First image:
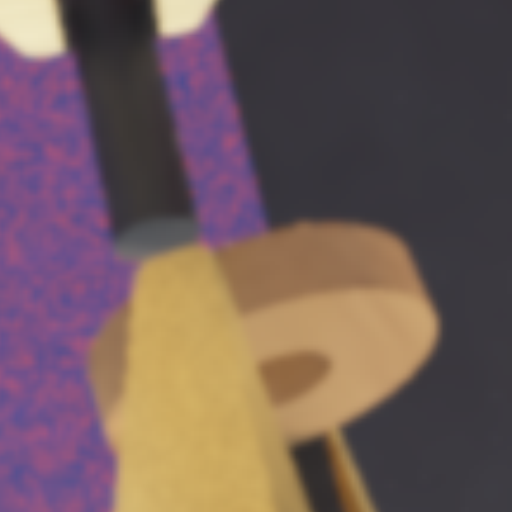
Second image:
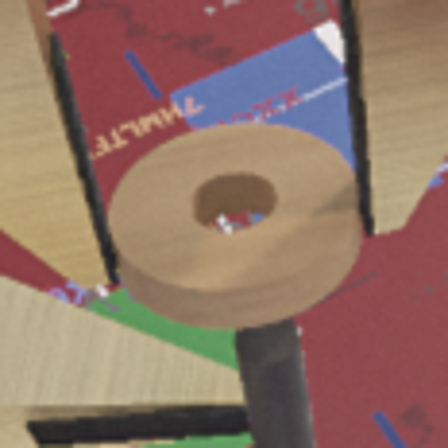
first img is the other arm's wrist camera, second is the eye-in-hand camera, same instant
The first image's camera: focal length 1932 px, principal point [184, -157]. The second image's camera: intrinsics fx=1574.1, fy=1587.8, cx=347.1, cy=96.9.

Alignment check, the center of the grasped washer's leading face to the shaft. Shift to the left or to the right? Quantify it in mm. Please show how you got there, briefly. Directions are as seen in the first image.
Leading end at [249, 315], shaft at [158, 240]
Gap along the axis ≈ 7.9 mm
Pushed straight on, it lands at [223, 211]
Its miss has a component of 70.0 px to the right
Scale that way ≈ 14.52 px/mm
Offset = 70.0 / 14.52 = 4.8 mm
Answer: left, 4.8 mm

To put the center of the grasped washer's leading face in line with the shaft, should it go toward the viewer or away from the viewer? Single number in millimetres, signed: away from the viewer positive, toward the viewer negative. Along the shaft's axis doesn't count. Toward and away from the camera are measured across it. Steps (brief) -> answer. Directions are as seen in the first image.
The first image: leading end at [249, 315], shaft at [158, 240]
The second image: leading end at [239, 242], shaft at [266, 337]
Let g be the gap along the axis, d the offset away from the first image's camera, and s the offset to the right in the first image
s ≈ 4.8 mm
In the first image it looks 6.1 mm out along the axis: 0.89 g + 0.46 d - 0.01 s = 6.1
In the second image it looks -0.9 mm across the axis (right is positive): 0.98 d + 0.19 s = -0.9
Solving: g = 7.9 mm, d = -1.8 mm
Answer: +1.8

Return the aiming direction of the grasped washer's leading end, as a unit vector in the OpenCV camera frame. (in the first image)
[-0.30, -0.73, 0.61]

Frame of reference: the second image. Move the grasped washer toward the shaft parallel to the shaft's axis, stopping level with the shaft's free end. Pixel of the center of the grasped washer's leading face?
[249, 298]
